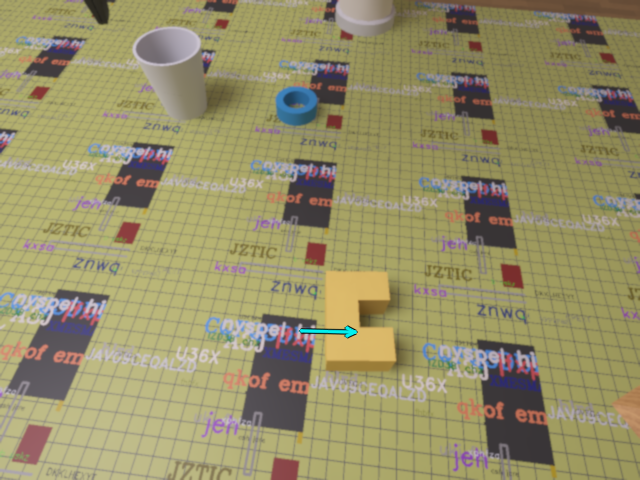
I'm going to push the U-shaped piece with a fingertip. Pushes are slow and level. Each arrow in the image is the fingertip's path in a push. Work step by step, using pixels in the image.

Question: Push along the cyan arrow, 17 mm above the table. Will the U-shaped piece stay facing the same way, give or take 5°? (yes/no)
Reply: Center of mass: [354, 320]
Path: [301, 330] to [354, 332]
Looking along the push, its line passes 11 mm right of the center of mass.
Pushing on the right turns it counterclockwise.
Answer: no
